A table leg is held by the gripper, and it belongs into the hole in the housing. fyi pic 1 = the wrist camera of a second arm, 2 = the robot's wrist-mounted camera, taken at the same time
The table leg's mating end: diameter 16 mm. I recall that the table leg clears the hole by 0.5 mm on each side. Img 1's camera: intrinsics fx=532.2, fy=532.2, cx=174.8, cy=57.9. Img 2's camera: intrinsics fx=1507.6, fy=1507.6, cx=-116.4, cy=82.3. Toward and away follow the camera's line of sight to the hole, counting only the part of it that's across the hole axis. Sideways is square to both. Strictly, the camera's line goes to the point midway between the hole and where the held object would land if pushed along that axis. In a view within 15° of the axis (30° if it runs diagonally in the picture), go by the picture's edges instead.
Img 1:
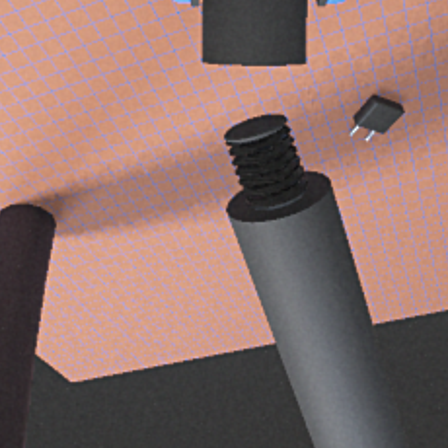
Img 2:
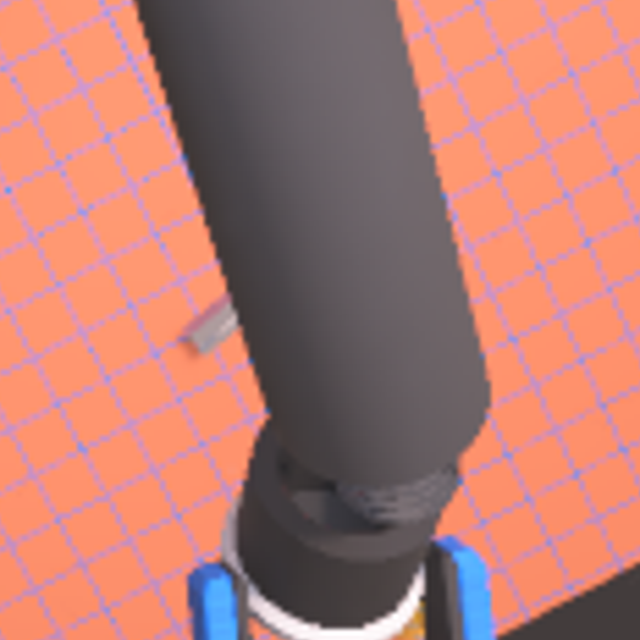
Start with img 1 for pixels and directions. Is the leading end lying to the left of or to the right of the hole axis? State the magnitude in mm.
right, 0.3 mm

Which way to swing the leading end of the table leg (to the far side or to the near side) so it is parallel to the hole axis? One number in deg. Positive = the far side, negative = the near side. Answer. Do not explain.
+6.2

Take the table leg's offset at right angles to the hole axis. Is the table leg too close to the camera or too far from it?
Too close
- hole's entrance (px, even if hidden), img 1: (253, 62)
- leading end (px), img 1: (254, 125)
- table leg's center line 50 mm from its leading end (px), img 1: (317, 314)
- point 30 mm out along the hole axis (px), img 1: (252, 180)
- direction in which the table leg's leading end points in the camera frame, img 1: [-0.33, -0.94, -0.10]
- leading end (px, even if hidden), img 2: (397, 470)
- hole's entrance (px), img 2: (346, 474)
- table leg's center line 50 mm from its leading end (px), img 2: (326, 220)
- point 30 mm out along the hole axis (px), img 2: (390, 340)
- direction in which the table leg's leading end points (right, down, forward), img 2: [0.36, 0.69, 0.62]
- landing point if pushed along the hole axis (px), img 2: (376, 530)
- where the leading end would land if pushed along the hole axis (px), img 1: (254, 64)

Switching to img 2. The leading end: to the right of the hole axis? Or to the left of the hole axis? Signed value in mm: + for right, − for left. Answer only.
+5.8

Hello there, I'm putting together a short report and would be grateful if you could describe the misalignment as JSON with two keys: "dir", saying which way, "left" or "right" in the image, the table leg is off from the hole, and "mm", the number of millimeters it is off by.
{"dir": "right", "mm": 5.8}

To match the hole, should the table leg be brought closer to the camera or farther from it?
Farther
